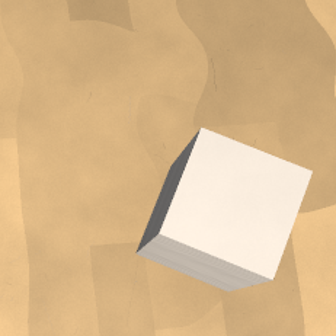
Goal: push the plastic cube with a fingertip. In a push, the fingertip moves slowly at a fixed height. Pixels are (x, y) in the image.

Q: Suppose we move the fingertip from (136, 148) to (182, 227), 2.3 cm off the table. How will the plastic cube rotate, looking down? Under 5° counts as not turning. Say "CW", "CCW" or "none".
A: CCW
